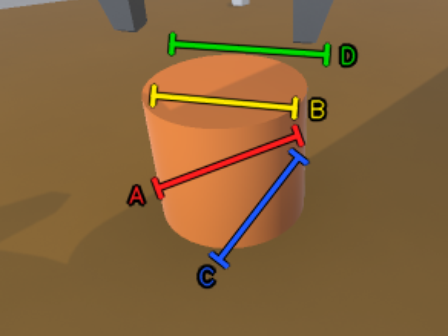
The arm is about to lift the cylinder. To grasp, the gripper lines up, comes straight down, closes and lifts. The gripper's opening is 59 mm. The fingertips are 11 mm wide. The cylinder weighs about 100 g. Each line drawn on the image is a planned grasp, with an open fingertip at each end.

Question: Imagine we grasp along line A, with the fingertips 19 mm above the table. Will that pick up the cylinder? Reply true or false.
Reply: true
